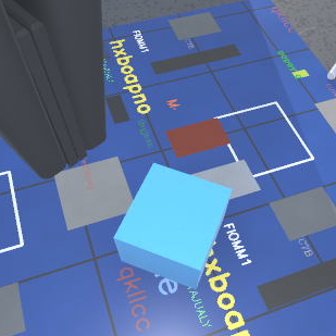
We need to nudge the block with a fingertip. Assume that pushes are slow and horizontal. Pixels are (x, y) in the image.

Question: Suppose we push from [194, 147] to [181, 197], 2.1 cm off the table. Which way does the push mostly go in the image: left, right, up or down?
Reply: down

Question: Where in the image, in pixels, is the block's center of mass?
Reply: [174, 226]

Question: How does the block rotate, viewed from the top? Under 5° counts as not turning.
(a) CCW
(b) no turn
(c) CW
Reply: b
